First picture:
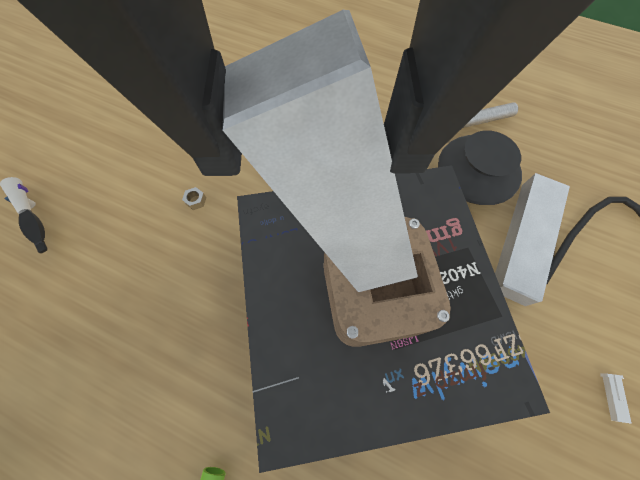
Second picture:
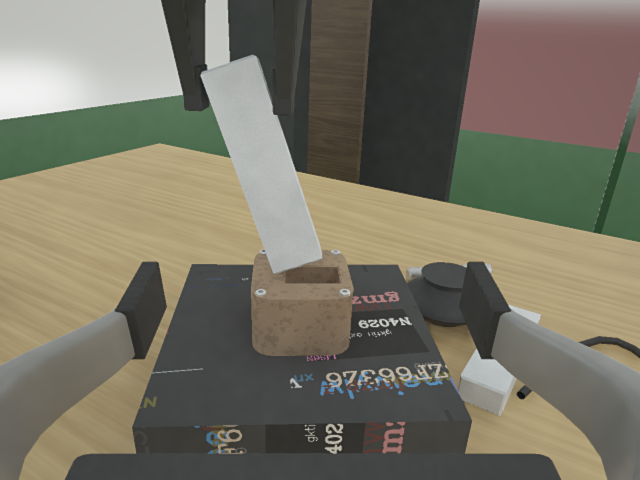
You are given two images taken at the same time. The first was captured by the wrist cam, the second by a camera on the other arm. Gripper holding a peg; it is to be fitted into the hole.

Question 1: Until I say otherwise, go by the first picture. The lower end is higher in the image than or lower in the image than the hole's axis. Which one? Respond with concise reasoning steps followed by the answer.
Lower end at (382, 267), hole at (398, 276)
Gap along the axis ≈ 5.4 mm
Pushed straight in, it lands at (380, 270)
Its miss has a component of 5.4 px toward the top of the picture
Scale that way ≈ 1.93 px/mm
Offset = 5.4 / 1.93 = 2.8 mm
=> Higher
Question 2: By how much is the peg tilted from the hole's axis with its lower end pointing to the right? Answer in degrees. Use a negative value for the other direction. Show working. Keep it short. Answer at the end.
Lower end at (382, 267)
50 mm back along its center line: (359, 218)
If it were straight, that would be at (411, 223)
The difference has a component of 49.6 px to the left
At about 2.89 px/mm, that's 49.6 / 2.89 = 17.2 mm
Its rear end leans asin(17.2 / 50) = 20° that way, so its lower end points to the right
=> 20
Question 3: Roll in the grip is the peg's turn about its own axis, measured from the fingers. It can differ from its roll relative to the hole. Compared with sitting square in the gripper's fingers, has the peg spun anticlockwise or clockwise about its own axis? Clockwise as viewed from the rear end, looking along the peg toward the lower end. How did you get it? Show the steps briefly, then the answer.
Across its lower end, its midline runs from (357, 274) to (409, 260)
Square in the fingers, that would run from (356, 271) to (410, 263)
So it's rolled about 7° anticlockwise
=> Anticlockwise
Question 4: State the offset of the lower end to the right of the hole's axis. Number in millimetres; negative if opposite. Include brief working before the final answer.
Lower end at (382, 267), hole at (398, 276)
Gap along the axis ≈ 5.4 mm
Pushed straight in, it lands at (380, 270)
Its miss has a component of 16.8 px to the left
Scale that way ≈ 1.99 px/mm
Offset = 16.8 / 1.99 = 8.4 mm
=> -8.4
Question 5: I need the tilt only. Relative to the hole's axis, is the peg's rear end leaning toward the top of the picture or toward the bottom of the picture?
Up
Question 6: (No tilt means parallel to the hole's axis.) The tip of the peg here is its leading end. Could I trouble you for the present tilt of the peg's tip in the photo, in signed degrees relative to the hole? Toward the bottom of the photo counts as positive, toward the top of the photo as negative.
+4°
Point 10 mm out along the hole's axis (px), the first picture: (403, 270)
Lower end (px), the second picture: (298, 262)
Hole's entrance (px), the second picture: (312, 273)
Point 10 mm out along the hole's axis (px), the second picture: (312, 258)
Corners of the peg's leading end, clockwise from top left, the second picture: (277, 263), (319, 250), (321, 259), (276, 273)
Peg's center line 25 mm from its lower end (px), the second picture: (284, 221)
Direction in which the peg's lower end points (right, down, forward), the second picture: [0.30, 0.90, 0.30]
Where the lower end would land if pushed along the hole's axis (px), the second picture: (298, 270)
